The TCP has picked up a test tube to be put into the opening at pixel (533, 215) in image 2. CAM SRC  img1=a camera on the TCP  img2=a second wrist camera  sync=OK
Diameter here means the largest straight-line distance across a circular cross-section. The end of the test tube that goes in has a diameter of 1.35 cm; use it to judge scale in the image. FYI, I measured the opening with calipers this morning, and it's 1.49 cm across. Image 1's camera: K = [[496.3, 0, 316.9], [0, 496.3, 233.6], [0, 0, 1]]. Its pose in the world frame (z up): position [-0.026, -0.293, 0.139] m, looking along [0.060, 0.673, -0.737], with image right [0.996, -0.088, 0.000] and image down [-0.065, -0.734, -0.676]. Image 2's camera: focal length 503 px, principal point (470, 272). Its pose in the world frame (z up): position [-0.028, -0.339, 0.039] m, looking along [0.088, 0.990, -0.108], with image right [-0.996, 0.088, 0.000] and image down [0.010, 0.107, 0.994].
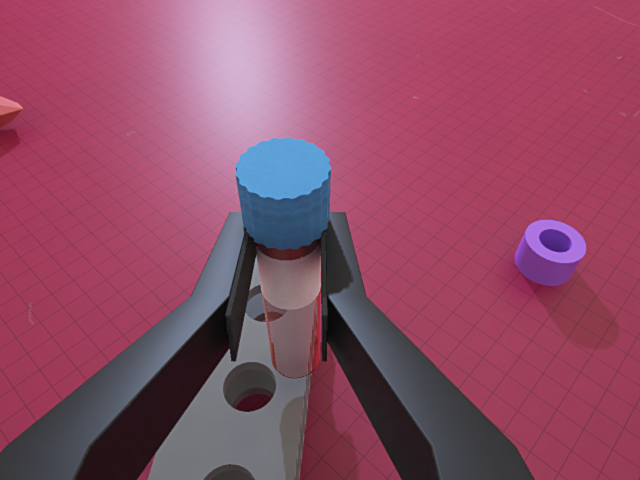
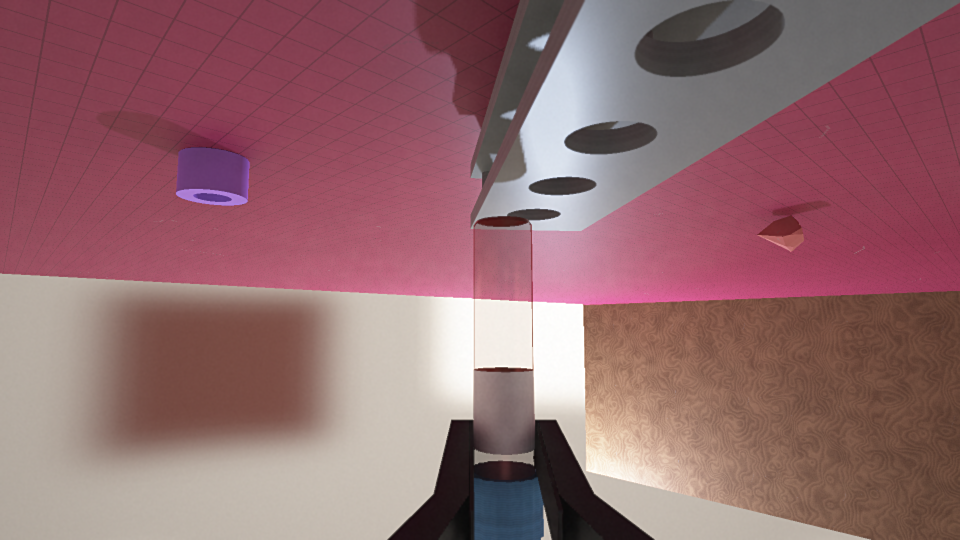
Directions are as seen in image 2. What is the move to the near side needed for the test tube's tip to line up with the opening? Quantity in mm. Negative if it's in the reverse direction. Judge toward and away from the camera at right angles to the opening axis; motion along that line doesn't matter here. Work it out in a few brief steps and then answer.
Image 2: tip at (502, 221), opening at (533, 215)
Image 1: tip at (295, 357), opening at (266, 302)
Let g be the gap along the axis, d the offset away from image 2's camera, and s the offset to the right in image 2
s ≈ -7.8 mm
In image 2 it looks 1.4 mm out along the axis: 0.98 g + 0.22 d + 0.01 s = 1.4
In image 1 it looks -16.2 mm out along the axis: 0.58 g + 0.82 d + 0.06 s = -16.2
Solving: g = 6.9 mm, d = -24.1 mm
Answer: -24.1
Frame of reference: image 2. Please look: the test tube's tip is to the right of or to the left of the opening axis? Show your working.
Tip at (502, 221), opening at (533, 215)
Gap along the axis ≈ 6.8 mm
Pushed straight in, it lands at (502, 192)
Its miss has a component of 30.9 px left
Scale that way ≈ 3.95 px/mm
Offset = 30.9 / 3.95 = 7.8 mm
Answer: Left
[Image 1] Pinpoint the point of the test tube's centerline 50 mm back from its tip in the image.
(287, 235)
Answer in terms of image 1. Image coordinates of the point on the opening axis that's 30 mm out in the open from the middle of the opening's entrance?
(258, 239)
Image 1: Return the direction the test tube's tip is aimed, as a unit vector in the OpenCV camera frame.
[0.00, 0.68, 0.74]
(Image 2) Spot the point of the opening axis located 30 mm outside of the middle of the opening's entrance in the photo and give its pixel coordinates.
(535, 323)
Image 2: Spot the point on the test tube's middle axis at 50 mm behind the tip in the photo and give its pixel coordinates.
(504, 445)
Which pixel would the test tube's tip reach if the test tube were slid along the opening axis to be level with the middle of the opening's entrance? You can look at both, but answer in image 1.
(296, 369)
